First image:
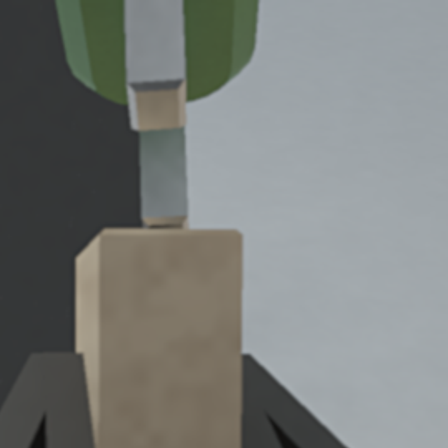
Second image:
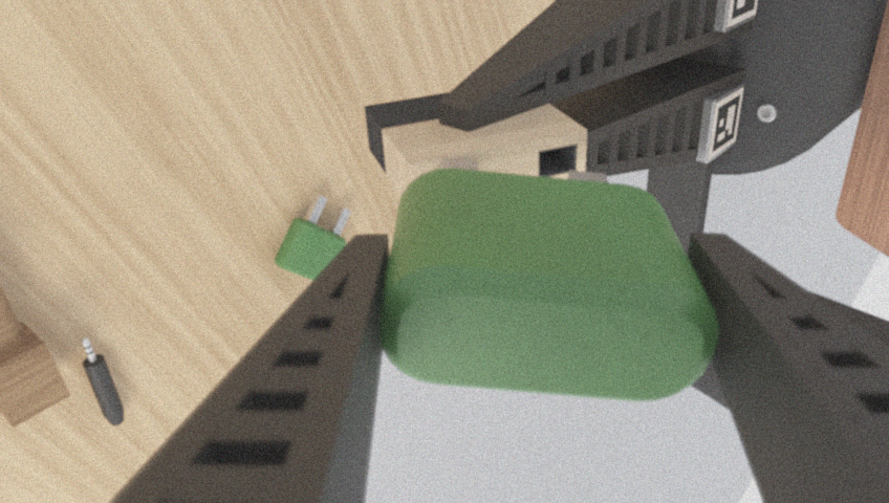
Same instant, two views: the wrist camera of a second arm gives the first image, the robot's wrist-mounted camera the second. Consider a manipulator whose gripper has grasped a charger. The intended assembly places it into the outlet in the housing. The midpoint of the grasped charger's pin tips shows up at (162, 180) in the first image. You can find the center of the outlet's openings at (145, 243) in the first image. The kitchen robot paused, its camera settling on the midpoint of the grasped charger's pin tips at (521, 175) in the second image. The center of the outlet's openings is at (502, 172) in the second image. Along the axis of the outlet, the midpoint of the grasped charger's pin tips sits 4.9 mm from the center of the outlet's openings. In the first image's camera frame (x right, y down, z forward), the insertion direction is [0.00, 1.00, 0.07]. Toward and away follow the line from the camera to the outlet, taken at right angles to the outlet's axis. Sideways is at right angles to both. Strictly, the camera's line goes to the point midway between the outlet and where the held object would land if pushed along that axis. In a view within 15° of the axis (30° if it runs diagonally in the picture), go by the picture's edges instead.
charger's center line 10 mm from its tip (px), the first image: (159, 70)
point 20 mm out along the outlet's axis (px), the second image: (551, 221)
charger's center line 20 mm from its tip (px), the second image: (530, 231)
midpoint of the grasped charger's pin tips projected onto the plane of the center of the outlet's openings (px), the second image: (510, 164)
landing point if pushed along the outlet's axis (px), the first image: (162, 242)

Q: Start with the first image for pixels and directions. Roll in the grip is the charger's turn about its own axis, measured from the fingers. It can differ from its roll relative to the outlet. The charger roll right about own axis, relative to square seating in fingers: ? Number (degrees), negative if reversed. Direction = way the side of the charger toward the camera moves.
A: -6

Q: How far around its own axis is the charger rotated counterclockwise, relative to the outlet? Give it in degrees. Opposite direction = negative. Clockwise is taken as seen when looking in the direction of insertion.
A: -8

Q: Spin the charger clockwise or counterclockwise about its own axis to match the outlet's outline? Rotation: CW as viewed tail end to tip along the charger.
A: counterclockwise

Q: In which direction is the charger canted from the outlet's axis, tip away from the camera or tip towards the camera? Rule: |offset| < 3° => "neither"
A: towards

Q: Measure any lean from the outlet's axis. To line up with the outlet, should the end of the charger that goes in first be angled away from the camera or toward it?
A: away

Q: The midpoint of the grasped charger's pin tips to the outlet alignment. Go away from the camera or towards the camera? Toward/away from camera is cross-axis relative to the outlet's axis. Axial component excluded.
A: away
